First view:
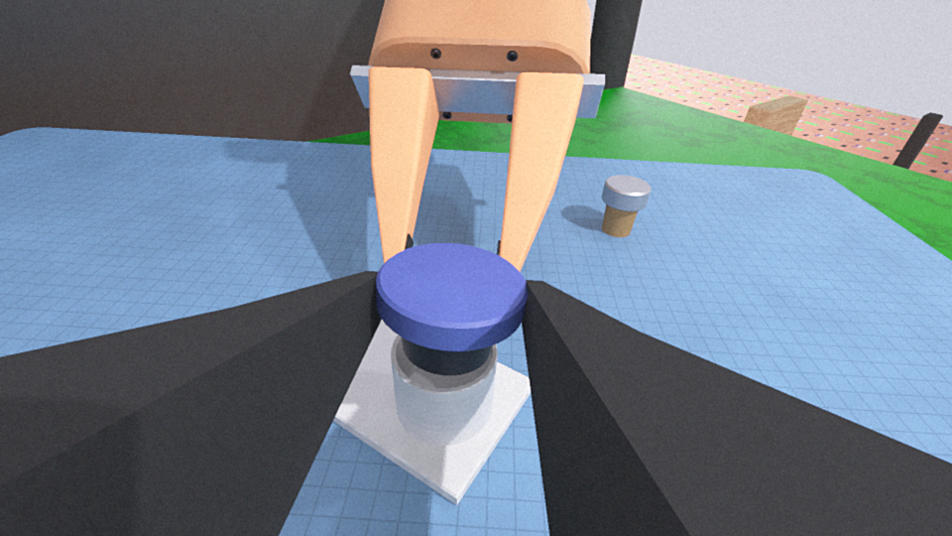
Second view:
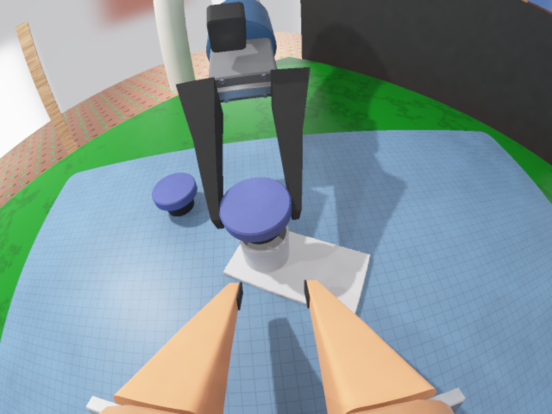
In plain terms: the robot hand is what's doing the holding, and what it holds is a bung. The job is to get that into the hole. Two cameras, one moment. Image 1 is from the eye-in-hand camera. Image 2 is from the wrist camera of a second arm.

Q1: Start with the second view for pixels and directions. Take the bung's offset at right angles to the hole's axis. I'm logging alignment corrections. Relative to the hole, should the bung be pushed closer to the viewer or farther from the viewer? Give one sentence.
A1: It should be pushed closer to the viewer.
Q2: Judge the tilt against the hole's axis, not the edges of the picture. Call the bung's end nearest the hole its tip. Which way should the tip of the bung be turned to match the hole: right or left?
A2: Left
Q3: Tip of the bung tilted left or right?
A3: Right
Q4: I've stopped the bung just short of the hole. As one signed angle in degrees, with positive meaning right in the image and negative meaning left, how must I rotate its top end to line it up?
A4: 4.1°
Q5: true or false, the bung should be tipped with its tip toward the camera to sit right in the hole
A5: true
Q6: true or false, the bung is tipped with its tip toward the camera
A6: false
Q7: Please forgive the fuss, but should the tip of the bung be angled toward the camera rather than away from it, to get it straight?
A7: Yes
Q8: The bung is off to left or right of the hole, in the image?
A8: Left
